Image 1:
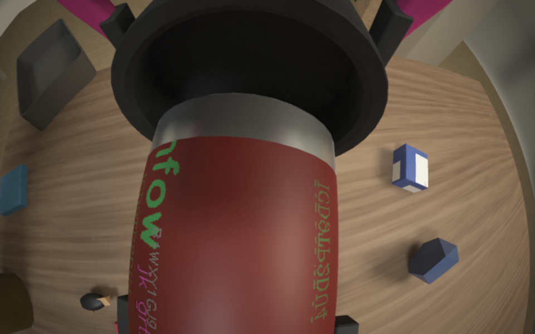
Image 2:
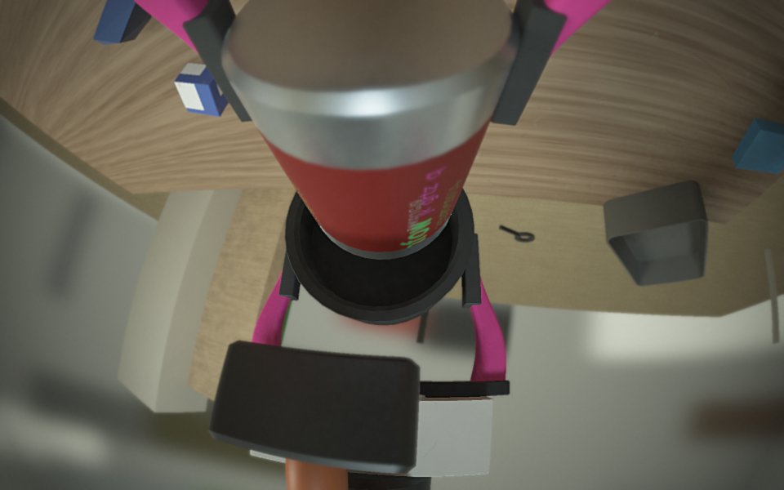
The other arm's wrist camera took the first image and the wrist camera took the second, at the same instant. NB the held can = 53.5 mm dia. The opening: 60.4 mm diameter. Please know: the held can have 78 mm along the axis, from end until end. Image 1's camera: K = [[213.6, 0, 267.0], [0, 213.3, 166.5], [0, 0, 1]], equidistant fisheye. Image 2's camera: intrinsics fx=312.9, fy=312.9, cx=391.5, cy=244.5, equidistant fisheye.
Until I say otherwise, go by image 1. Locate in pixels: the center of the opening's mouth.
(244, 121)
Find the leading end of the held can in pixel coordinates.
(244, 146)
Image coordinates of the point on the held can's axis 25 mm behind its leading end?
(236, 229)
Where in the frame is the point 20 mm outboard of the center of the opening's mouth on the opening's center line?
(237, 198)
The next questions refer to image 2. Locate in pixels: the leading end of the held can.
(383, 191)
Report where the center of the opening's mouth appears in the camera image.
(377, 222)
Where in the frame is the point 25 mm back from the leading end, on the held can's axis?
(379, 155)
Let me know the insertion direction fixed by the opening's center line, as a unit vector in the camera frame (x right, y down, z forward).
[0.03, 0.28, 0.96]
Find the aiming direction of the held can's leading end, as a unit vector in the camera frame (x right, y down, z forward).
[0.01, 0.28, 0.96]
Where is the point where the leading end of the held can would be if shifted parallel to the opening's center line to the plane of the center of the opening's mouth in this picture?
(383, 192)
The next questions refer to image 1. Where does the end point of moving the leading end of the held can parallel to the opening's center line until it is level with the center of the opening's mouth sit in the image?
(244, 144)
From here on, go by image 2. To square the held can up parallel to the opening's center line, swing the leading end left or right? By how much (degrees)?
Right, 1°
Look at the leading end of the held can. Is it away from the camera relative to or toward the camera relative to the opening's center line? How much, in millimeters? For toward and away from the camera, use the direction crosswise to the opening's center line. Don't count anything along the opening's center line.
Away, 12 mm
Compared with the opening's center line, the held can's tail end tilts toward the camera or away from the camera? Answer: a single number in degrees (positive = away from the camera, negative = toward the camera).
0
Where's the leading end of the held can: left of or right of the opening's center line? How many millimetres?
Right, 4 mm
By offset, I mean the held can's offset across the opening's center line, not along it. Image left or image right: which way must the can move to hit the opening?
Image left
